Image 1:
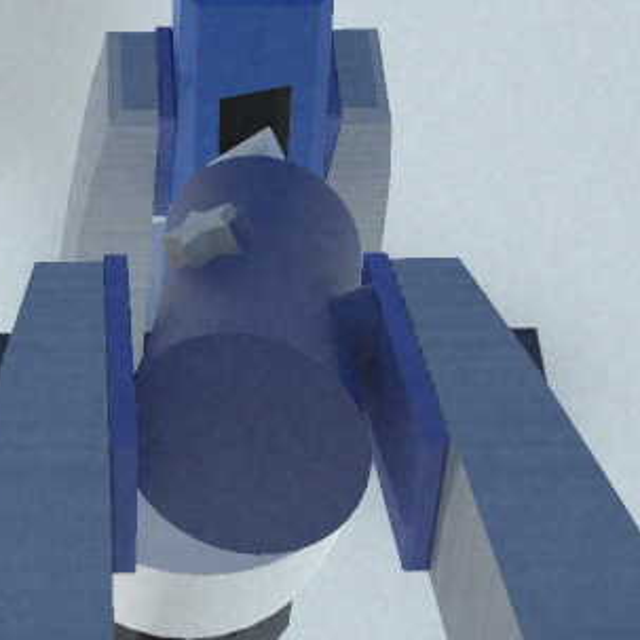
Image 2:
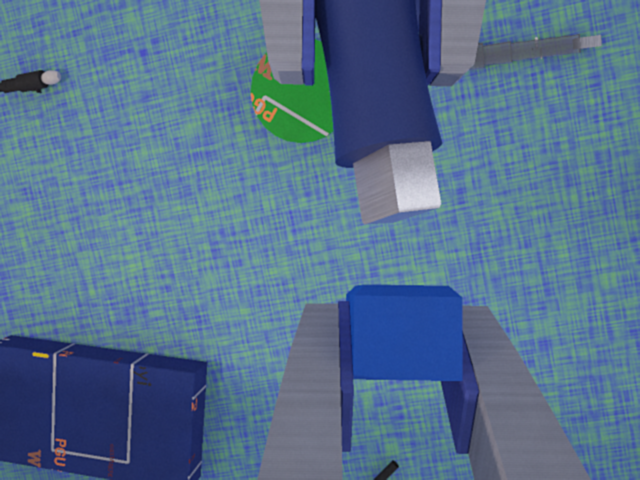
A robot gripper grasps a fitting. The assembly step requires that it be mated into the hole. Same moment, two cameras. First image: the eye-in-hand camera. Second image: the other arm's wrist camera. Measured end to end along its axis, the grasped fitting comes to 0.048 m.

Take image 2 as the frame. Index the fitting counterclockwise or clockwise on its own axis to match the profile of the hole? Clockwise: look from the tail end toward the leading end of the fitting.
Clockwise
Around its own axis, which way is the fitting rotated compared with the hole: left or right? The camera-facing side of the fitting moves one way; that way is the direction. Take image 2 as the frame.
Right
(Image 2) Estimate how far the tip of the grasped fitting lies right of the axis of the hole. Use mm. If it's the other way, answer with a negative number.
0.0
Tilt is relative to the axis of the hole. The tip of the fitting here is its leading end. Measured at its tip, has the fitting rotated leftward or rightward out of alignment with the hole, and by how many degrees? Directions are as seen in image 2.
Rightward, 9.3°
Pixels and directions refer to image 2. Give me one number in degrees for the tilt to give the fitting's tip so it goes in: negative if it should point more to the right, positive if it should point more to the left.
+9.3°
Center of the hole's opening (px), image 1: [253, 150]
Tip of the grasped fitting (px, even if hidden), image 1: [266, 199]
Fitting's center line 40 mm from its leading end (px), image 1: [248, 393]
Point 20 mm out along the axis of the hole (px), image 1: [273, 227]
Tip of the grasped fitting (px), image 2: [398, 217]
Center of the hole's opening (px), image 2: [398, 285]
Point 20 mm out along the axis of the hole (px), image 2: [398, 182]
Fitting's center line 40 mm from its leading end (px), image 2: [366, 21]
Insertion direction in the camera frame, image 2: [-0.01, 1.00, -0.07]
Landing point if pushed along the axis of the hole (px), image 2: [397, 285]
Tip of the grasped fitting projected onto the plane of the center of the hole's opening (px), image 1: [252, 150]
